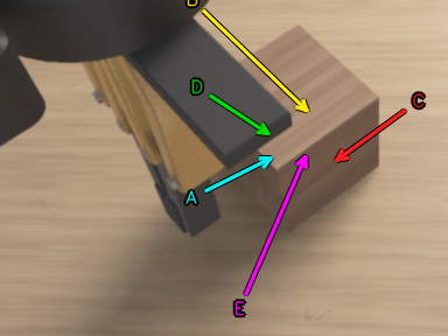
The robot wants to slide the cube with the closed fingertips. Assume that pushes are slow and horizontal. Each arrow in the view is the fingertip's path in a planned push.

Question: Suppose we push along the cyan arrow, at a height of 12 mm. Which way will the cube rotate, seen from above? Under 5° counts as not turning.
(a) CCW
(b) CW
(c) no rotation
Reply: c
